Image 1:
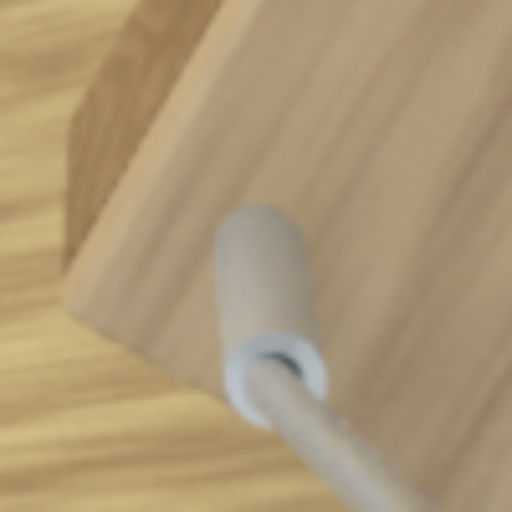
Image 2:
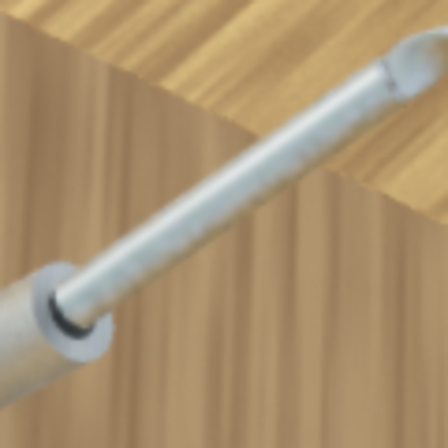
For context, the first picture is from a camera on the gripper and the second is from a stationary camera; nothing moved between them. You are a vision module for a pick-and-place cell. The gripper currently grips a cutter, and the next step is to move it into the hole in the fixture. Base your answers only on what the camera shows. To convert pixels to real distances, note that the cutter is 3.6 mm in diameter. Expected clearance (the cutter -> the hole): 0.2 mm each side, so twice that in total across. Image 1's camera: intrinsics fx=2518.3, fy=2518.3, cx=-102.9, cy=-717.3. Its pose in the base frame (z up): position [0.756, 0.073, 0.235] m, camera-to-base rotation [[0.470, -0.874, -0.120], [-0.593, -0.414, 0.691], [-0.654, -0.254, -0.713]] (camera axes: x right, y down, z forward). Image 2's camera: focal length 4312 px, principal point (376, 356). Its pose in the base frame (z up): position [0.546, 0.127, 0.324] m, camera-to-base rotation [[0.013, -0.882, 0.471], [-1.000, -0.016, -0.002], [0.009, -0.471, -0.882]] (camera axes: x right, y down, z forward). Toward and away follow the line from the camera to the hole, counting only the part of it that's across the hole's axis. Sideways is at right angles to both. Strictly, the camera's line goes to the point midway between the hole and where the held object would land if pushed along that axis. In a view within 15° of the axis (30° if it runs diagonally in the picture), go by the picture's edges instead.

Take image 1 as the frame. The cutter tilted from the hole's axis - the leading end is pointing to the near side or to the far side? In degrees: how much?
Far side, 8°
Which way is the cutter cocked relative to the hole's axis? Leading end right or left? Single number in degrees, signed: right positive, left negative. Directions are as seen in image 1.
-18
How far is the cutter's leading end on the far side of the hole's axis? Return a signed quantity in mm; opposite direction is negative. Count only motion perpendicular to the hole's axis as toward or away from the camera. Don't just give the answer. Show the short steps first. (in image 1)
Image 1: leading end at (264, 382), hole at (275, 380)
Image 2: leading end at (69, 307), hole at (72, 311)
Let g be the gap along the axis, d the offset away from image 1's camera, and s the offset to the right in image 1
s ≈ -0.7 mm
In image 1 it looks 0.1 mm out along the axis: 0.48 g + 0.88 d = 0.1
In image 2 it looks 0.0 mm out along the axis: 0.72 g - 0.08 d + 0.69 s = 0.0
Solving: g = 0.6 mm, d = -0.2 mm
Answer: -0.2
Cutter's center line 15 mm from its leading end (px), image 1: (347, 463)
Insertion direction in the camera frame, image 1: [0.09, -0.09, 0.99]
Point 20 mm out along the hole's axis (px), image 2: (275, 201)
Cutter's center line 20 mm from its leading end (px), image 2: (302, 143)
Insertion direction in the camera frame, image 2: [-0.68, 0.34, 0.65]
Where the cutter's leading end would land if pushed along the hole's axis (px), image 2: (63, 310)
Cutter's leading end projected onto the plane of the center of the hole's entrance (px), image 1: (264, 377)
